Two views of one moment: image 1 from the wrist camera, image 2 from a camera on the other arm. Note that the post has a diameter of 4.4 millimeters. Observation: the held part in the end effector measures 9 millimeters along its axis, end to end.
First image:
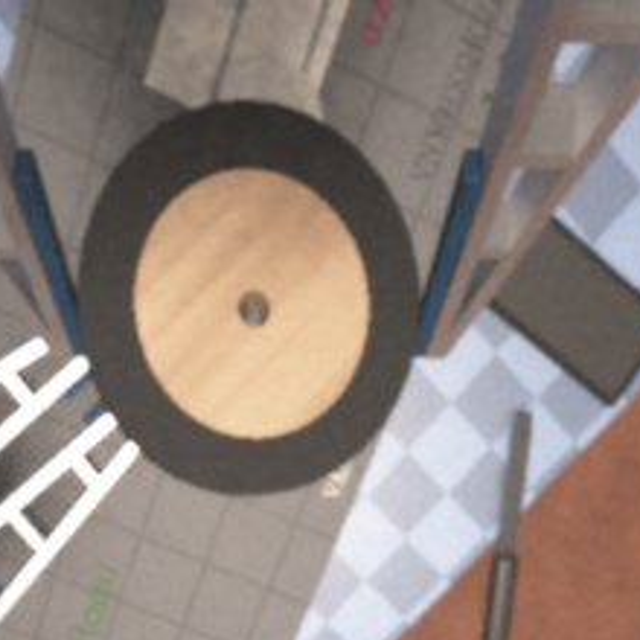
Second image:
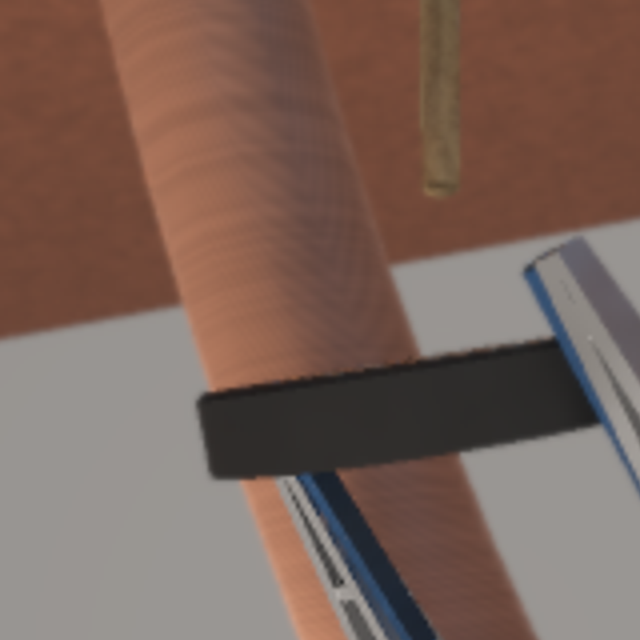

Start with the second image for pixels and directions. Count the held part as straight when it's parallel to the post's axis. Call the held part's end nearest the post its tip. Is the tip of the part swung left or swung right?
It's swung left.
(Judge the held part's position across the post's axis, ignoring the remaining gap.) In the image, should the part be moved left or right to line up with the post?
Right
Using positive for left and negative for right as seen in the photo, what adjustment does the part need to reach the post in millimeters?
-3 mm
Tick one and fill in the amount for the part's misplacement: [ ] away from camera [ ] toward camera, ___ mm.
Toward camera, 1 mm
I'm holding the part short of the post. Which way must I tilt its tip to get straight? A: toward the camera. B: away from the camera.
B
